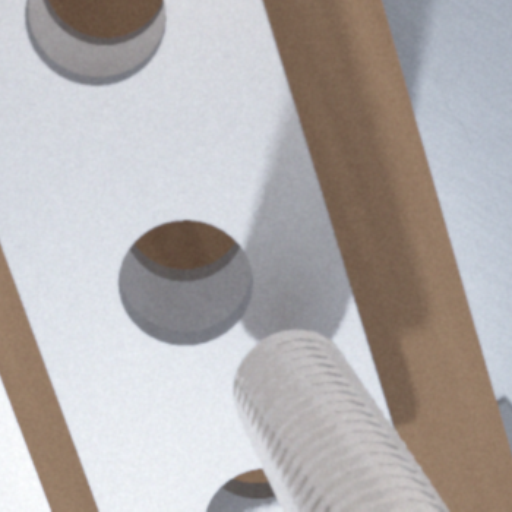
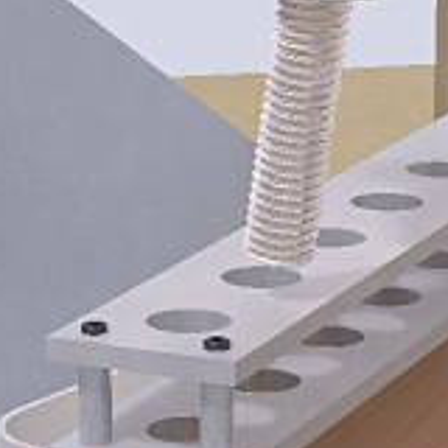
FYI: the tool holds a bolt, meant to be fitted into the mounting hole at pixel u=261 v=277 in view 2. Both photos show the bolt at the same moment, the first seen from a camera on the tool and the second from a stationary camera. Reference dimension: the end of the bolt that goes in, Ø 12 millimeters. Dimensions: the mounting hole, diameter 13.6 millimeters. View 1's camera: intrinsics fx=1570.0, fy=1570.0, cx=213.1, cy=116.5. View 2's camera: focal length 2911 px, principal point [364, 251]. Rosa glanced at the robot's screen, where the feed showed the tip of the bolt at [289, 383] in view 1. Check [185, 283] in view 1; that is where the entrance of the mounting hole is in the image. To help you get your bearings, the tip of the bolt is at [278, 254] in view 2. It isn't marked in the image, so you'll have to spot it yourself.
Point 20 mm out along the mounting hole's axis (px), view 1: [186, 366]
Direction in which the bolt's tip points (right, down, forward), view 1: [-0.20, -0.26, 0.94]
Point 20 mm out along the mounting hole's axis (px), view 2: [262, 159]
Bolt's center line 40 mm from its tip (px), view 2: [313, 18]
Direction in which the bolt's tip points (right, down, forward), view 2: [-0.15, 0.92, 0.36]
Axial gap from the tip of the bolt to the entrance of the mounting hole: 7.3 mm
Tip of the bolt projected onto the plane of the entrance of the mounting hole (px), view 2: [277, 297]
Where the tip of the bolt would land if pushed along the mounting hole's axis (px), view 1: [284, 353]

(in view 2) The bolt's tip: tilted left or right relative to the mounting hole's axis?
Left

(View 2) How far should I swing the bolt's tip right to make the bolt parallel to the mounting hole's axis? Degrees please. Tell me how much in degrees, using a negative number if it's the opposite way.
7

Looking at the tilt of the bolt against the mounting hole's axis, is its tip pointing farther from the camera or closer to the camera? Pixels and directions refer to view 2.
Farther

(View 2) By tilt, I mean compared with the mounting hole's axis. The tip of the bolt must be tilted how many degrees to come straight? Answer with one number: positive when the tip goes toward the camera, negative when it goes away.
+7°

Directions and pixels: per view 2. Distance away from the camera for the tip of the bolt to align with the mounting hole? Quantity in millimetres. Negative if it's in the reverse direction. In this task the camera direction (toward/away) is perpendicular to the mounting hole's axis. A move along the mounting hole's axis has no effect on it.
12.3

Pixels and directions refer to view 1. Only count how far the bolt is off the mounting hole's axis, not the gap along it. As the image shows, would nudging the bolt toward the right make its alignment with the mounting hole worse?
Yes
